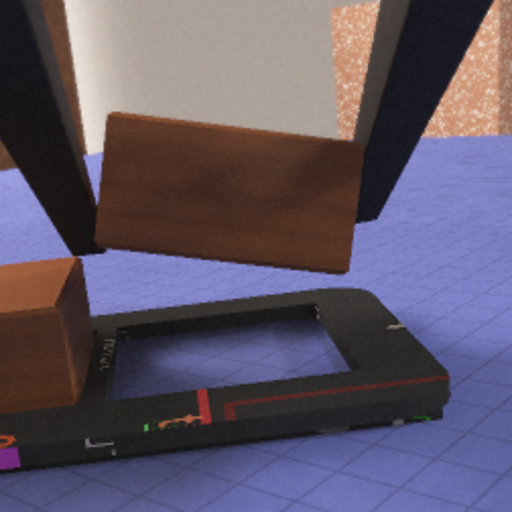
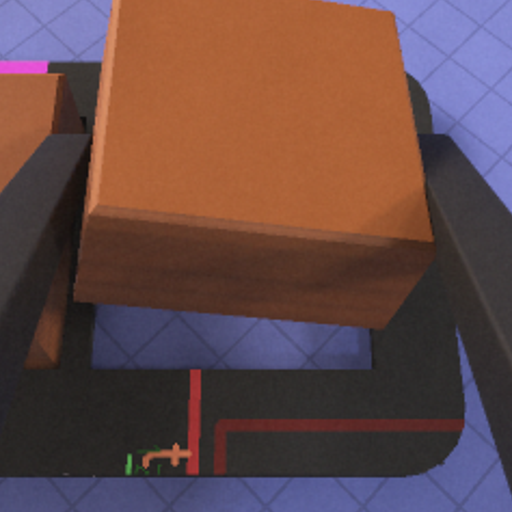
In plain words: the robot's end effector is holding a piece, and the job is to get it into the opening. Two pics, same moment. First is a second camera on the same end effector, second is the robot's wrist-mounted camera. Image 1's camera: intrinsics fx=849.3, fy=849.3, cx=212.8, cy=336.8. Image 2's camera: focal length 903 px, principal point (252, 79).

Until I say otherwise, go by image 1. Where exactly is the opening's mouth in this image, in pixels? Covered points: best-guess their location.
(223, 345)

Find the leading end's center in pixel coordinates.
(214, 260)

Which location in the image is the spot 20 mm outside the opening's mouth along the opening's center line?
(213, 249)

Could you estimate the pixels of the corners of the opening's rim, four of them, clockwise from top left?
(116, 327), (316, 302), (361, 369), (104, 401)

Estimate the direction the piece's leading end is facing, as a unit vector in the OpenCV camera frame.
[-0.11, 0.99, 0.10]

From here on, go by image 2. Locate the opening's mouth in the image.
(232, 233)

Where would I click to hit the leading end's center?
(230, 189)

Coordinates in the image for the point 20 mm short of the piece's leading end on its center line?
(260, 107)

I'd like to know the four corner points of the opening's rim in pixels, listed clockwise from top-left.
(110, 116), (357, 116), (375, 369), (87, 369)

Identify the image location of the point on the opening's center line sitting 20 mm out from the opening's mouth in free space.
(230, 185)

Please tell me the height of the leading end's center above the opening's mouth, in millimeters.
18 mm

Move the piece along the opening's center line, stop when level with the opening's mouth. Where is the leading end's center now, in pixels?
(232, 231)

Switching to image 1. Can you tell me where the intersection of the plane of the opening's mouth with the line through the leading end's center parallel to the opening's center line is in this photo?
(223, 345)

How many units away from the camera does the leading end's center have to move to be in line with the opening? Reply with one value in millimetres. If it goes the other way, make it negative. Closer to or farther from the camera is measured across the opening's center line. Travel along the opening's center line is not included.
0

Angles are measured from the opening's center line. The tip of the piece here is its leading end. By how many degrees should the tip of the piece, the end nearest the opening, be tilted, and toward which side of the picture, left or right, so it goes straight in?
12.8° to the right

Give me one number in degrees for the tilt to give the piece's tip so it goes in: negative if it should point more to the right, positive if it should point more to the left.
-12.8°

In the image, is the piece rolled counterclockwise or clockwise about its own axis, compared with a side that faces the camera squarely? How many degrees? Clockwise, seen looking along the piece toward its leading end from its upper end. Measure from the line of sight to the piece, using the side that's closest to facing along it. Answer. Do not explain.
counterclockwise, 3.6°

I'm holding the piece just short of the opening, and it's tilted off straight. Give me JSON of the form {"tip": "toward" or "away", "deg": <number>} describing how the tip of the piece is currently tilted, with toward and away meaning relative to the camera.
{"tip": "toward", "deg": 12.0}

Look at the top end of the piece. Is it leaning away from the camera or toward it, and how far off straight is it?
Away from the camera, 12.0 degrees

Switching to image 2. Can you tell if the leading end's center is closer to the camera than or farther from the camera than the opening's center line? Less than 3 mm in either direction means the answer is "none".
none
